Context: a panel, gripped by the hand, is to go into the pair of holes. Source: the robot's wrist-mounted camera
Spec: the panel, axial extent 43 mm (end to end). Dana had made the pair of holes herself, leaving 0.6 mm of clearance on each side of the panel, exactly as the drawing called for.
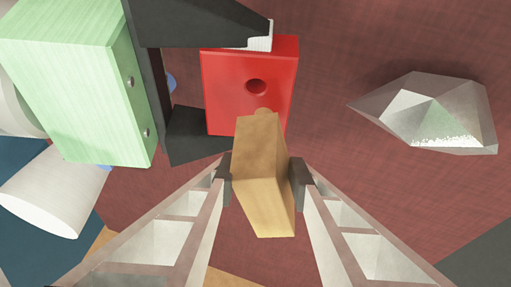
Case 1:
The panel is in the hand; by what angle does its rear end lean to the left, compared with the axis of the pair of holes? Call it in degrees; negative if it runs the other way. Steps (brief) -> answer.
Leading end at (269, 132)
30 mm back along its center line: (266, 184)
If it were straight, that would be at (267, 185)
The difference has a component of 0.9 px to the left
At about 2.33 px/mm, that's 0.9 / 2.33 = 0.4 mm
Its rear end leans asin(0.4 / 30) = 1° that way, so its leading end points to the right
Answer: 1
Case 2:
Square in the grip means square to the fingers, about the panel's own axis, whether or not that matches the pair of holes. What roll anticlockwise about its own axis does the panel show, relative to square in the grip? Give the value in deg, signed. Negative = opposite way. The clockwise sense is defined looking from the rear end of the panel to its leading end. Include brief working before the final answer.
Across its leading end, its midline runs from (261, 133) to (277, 131)
Square in the fingers, that would run from (261, 131) to (278, 132)
So it's rolled about 16° anticlockwise
Answer: 16
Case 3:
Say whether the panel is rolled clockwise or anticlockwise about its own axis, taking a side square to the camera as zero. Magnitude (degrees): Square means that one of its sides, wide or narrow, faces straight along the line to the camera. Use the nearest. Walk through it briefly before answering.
Across its leading end, its midline runs from (261, 133) to (277, 131)
Square to the camera, that would run from (261, 131) to (278, 132)
So it's rolled about 13° anticlockwise
Answer: 13° anticlockwise
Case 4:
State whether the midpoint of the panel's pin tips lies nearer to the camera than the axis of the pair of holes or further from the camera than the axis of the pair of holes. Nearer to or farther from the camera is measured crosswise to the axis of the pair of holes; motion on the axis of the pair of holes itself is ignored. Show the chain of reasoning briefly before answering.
Leading end at (269, 132), pair of holes at (254, 107)
Gap along the axis ≈ 12.1 mm
Pushed straight in, it lands at (270, 114)
Its miss has a component of 5.6 px further from the camera
Scale that way ≈ 1.39 px/mm
Offset = 5.6 / 1.39 = 4.0 mm
Answer: further
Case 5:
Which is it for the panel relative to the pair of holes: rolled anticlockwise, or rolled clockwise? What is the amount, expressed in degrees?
16° anticlockwise
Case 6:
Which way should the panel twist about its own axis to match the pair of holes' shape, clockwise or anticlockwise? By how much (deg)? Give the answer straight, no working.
16° clockwise
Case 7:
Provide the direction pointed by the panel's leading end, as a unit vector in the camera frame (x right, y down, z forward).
[0.07, -0.77, 0.63]
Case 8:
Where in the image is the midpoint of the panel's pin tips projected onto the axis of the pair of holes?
(253, 125)
